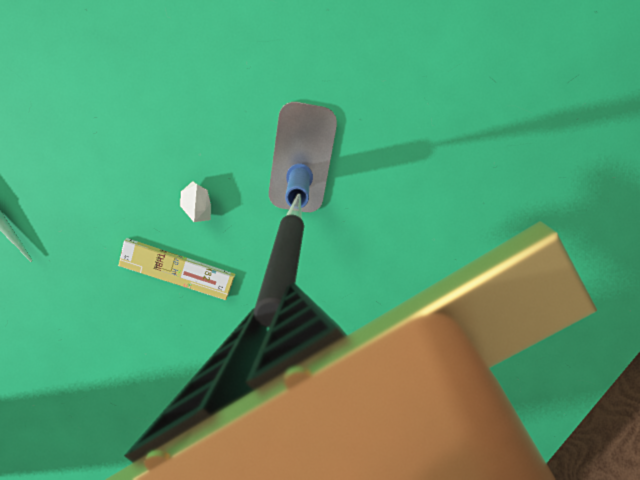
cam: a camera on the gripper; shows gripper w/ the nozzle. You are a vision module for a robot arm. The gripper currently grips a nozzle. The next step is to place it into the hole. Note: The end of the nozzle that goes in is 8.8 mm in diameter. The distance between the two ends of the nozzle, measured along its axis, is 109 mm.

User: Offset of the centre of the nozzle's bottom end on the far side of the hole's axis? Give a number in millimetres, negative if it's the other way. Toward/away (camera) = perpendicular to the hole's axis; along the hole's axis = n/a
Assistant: -2.0
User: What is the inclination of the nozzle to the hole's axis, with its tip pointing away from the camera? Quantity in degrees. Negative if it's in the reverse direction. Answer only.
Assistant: -2
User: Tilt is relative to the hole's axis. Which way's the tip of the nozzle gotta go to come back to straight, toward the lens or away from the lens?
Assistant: Away
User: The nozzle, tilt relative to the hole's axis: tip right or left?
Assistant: Right
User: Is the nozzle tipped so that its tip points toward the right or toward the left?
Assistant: Its tip points toward the right.
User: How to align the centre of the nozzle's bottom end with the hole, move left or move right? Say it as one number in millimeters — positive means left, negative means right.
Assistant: +0.8
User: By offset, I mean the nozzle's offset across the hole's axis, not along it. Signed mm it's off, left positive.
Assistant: -0.8 mm
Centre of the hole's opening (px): (297, 197)
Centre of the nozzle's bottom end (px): (298, 195)
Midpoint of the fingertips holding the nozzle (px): (276, 300)
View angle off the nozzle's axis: 19 degrees
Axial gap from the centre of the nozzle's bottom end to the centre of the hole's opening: 1.8 mm
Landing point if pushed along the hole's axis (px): (299, 194)
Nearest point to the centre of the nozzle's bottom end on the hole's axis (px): (297, 198)
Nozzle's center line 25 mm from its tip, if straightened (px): (297, 211)
